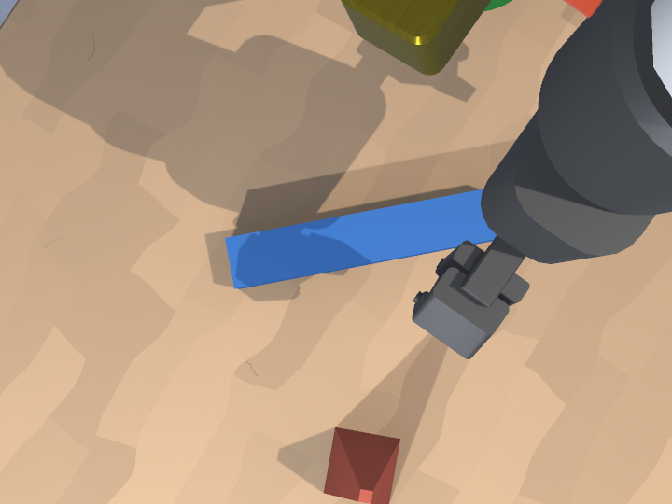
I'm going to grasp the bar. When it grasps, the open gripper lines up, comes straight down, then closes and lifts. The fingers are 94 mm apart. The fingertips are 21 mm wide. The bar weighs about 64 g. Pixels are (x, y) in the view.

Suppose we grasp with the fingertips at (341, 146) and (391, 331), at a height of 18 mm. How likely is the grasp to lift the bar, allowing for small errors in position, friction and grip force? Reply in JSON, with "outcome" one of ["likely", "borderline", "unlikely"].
{"outcome": "likely"}
